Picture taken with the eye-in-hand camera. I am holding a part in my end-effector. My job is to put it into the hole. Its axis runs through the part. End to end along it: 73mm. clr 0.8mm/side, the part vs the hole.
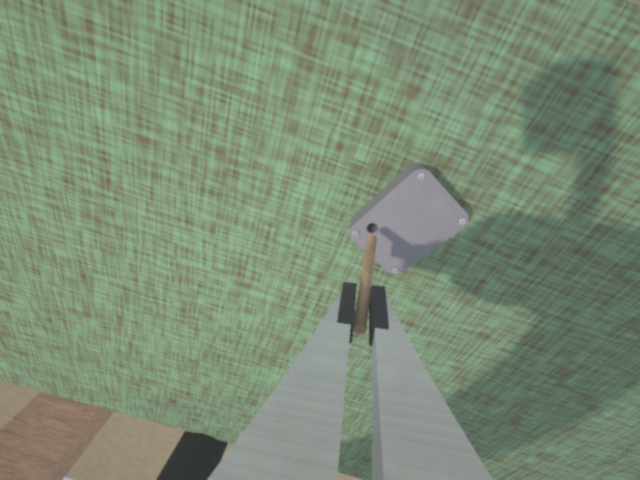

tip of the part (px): [372, 238]
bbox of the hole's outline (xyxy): [366, 223, 377, 233]
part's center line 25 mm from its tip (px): [368, 262]
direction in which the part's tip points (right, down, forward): [0.23, -0.59, 0.77]
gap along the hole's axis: 18.7 mm
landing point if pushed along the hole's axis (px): [370, 226]
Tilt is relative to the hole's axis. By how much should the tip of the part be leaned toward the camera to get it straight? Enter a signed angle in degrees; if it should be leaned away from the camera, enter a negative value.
-7°
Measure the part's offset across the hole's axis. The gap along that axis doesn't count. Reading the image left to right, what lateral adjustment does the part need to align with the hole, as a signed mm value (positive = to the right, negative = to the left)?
+1.4 mm
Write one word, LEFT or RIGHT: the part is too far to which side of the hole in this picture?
LEFT
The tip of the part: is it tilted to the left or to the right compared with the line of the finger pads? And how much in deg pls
4° right
